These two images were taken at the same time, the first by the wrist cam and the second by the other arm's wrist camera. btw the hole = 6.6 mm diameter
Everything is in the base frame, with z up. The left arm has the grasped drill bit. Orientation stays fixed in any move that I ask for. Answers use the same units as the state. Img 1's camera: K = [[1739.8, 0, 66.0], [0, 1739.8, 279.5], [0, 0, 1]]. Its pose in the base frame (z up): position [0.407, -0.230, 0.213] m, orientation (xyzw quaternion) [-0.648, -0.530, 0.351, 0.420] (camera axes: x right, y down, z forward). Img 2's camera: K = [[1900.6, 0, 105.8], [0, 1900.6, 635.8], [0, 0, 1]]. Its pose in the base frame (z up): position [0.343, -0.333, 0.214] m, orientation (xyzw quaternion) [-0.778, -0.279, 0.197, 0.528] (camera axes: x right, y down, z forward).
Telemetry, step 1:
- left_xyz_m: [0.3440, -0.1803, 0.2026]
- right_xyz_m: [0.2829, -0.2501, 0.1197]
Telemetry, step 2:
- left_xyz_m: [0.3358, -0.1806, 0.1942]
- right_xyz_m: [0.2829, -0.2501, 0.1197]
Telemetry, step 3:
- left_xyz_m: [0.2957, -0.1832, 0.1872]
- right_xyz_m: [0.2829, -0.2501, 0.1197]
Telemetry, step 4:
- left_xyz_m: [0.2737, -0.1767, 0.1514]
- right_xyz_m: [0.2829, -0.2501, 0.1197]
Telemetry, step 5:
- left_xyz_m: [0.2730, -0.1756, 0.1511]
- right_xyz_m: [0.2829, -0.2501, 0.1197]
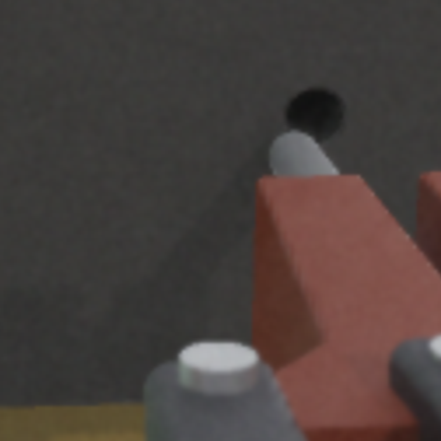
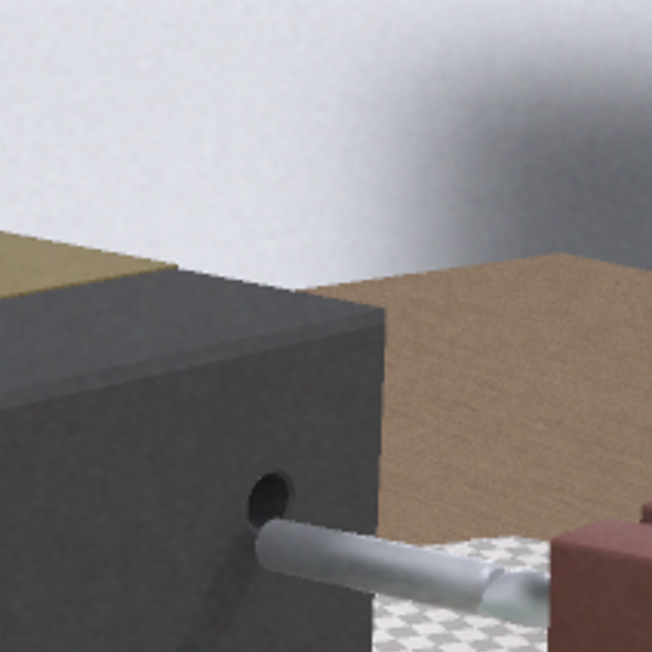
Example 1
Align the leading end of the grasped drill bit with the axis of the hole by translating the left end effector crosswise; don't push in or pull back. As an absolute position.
[0.2734, -0.1729, 0.1545]
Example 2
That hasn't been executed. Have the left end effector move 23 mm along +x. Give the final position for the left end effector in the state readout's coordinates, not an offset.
[0.2960, -0.1756, 0.1511]
